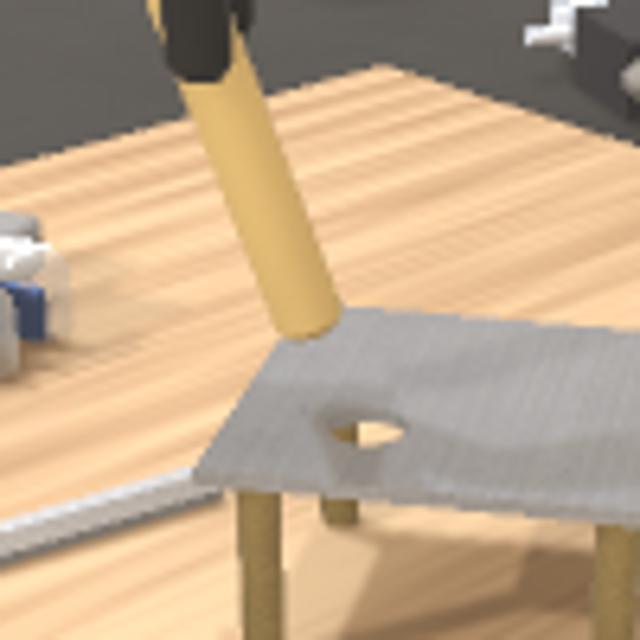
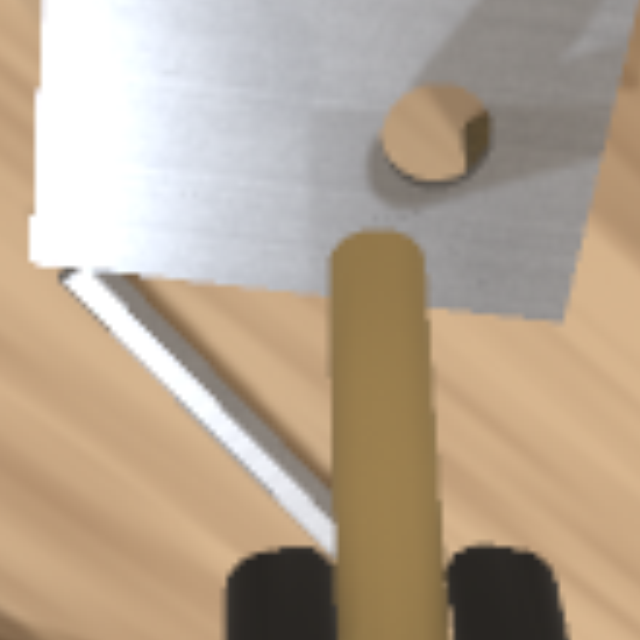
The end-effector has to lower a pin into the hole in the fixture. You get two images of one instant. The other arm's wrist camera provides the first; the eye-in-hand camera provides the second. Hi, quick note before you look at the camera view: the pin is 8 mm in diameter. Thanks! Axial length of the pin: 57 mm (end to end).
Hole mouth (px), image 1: (366, 426)
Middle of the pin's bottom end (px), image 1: (313, 330)
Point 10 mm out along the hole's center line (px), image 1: (365, 344)
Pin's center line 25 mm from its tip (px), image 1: (234, 126)
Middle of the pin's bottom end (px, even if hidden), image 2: (376, 254)
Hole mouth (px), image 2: (437, 137)
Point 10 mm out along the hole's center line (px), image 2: (446, 185)
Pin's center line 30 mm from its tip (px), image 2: (388, 545)
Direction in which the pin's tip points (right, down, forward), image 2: [-0.02, -0.81, 0.58]
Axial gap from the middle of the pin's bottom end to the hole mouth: 9 mm
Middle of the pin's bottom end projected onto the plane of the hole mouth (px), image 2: (371, 207)
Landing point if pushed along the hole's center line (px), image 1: (316, 403)
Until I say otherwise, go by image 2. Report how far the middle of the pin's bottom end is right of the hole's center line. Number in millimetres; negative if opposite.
-6
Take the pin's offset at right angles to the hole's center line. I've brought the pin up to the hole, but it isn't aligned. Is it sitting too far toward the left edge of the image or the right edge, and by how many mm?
The left edge, 6 mm
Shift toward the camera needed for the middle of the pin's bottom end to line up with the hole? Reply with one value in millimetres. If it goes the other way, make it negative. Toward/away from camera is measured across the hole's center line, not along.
5
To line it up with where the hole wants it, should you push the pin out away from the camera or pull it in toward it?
Pull in
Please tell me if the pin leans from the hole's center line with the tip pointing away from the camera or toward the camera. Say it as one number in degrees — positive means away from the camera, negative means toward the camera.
-18
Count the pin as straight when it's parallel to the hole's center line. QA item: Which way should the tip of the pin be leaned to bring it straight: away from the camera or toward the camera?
The tip should be leaned 18° away from the camera.
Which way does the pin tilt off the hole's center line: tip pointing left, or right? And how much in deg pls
Right, 3 deg
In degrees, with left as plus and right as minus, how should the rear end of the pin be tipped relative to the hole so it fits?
-3°
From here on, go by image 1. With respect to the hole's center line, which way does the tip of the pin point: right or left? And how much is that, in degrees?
Right, 18 deg
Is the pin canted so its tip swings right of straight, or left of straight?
Right
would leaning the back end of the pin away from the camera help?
no
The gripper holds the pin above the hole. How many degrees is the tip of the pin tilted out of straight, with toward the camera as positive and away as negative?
+3°
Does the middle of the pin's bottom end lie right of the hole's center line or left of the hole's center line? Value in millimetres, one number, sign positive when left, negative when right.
6
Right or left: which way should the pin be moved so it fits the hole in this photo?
right
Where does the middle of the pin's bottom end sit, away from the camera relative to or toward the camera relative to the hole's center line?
Away
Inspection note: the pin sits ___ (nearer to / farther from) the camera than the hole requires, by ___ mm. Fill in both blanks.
Farther from, 6 mm
